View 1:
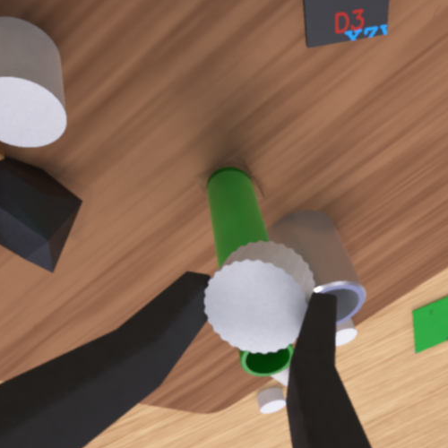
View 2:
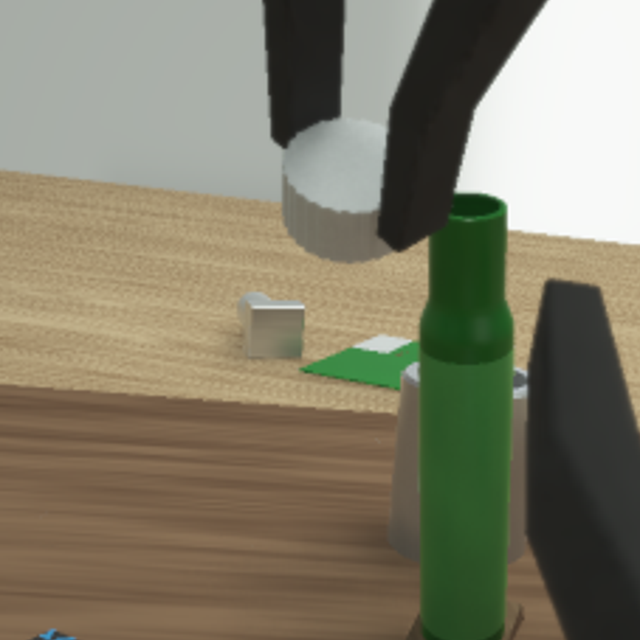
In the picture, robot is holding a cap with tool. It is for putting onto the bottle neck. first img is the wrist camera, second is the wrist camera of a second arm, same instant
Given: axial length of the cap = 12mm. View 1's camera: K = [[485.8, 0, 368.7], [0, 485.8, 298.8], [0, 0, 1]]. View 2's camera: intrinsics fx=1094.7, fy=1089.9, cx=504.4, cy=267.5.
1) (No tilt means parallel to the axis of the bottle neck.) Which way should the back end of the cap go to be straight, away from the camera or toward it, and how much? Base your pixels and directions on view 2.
Away from the camera, 24.6 degrees.
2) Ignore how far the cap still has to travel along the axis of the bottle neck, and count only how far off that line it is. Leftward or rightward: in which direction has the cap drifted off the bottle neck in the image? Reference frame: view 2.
Leftward
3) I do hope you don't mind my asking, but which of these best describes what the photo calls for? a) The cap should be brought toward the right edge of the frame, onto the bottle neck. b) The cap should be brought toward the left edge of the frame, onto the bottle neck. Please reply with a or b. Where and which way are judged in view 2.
a
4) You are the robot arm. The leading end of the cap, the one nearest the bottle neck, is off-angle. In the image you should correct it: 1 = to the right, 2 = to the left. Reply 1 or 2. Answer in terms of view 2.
1
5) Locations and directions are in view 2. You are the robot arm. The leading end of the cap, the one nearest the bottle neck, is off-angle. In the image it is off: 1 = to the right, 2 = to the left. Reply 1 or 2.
2
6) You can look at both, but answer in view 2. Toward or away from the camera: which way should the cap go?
Away from the camera
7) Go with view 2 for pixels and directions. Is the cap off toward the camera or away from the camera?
toward the camera
